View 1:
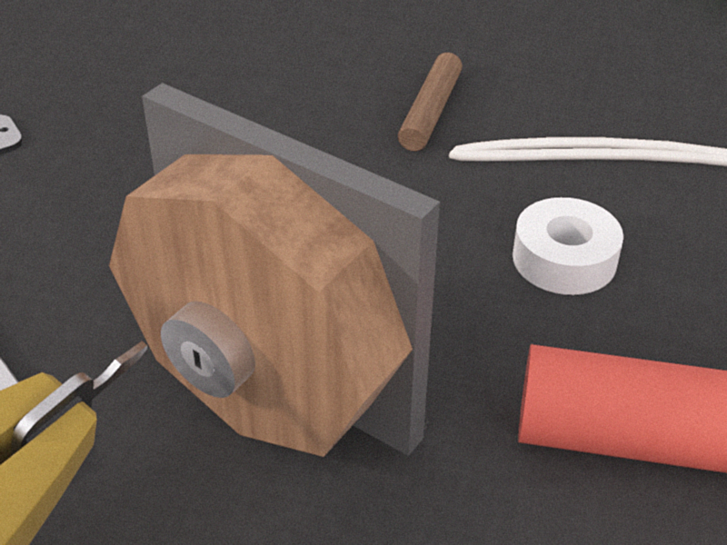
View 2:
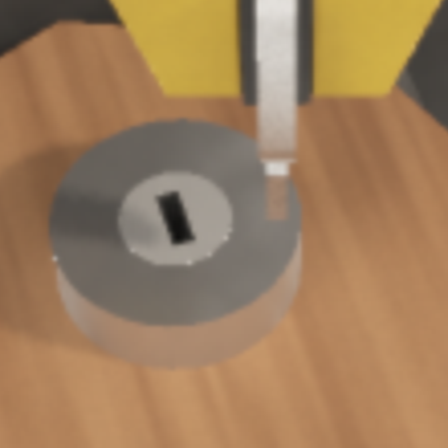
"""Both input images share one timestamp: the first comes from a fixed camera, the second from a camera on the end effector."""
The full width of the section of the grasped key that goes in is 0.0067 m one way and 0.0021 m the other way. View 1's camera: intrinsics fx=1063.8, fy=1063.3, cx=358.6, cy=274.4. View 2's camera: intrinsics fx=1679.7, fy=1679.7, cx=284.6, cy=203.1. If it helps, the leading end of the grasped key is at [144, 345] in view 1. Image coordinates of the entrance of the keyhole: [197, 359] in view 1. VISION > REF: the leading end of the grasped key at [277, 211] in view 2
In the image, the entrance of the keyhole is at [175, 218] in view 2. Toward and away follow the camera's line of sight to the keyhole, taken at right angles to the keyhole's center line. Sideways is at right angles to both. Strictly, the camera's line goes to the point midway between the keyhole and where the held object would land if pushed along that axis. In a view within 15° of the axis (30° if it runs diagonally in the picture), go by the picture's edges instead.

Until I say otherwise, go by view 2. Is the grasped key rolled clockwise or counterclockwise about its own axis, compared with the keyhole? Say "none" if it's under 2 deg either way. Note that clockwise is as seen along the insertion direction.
clockwise

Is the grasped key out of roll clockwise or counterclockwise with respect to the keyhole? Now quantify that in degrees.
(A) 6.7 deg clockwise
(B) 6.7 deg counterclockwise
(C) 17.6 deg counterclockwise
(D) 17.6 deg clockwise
D
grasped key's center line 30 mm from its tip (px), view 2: [276, 21]
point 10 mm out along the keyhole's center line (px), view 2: [170, 165]

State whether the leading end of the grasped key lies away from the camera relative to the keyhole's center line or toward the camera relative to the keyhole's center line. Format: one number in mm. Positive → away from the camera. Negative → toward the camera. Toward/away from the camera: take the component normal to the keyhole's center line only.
-7.3

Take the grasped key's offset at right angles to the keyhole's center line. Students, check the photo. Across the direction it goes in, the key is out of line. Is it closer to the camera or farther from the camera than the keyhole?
Closer
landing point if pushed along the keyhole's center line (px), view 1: [170, 322]

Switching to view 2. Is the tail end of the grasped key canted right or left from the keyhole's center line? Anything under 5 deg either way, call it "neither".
neither
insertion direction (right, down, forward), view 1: [0.58, -0.55, 0.60]
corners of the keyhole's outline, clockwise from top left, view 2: [155, 196], [177, 190], [195, 240], [172, 246]
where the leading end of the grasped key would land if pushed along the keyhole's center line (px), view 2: [277, 267]
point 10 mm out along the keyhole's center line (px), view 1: [173, 380]
